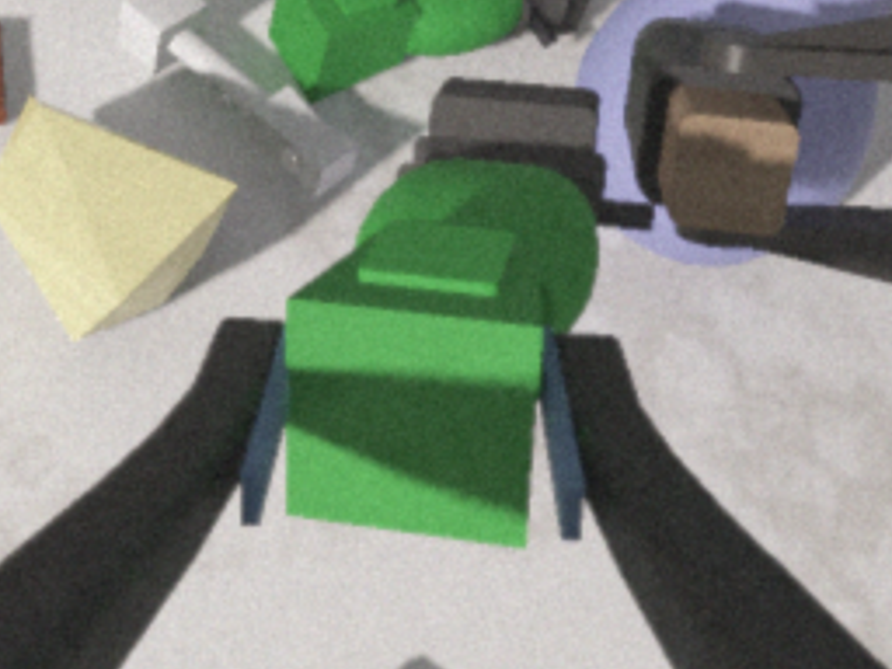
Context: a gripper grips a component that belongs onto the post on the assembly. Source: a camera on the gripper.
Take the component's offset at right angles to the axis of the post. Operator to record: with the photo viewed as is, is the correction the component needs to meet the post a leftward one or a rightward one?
Rightward
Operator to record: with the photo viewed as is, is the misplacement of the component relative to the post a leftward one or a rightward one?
Leftward
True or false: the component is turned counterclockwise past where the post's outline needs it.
True
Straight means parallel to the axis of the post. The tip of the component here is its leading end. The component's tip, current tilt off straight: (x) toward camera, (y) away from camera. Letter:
x
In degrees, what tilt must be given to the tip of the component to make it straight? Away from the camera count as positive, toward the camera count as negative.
+2°
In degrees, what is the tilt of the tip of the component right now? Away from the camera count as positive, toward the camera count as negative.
-2°
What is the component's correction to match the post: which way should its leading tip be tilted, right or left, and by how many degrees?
Left, 6 degrees
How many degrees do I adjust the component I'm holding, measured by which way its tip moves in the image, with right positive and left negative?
-6°
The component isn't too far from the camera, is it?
No, it isn't.
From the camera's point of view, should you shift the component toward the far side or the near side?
The far side
